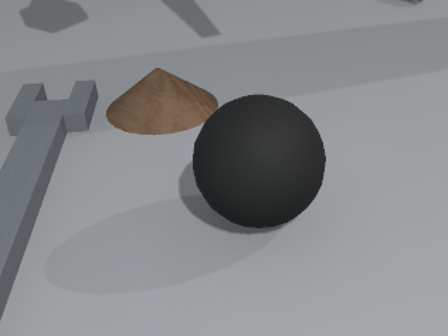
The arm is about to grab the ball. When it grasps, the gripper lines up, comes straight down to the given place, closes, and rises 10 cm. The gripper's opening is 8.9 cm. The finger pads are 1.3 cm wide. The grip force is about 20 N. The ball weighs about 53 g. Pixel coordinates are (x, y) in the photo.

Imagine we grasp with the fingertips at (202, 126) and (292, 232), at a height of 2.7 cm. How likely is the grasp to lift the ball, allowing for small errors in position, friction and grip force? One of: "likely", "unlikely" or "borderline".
likely
